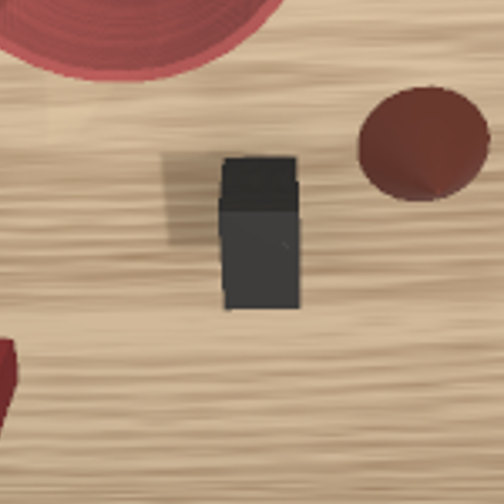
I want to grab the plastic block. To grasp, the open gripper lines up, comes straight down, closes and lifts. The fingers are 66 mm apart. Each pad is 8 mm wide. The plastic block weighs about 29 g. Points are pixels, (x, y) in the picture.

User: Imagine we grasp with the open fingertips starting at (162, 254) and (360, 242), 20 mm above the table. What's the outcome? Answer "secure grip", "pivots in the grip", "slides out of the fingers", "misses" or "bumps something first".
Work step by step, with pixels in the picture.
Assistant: Way in: clear.
The fingers overlap it by 14 mm from their tips.
Width at the pads: 24 mm
Once gripped, the pads press on it head-on.
Weight: about 29 g
Center of mass: (261, 231), 5 mm horizontally from the middle of where it's gripped
The pads can hold that.
Answer: secure grip
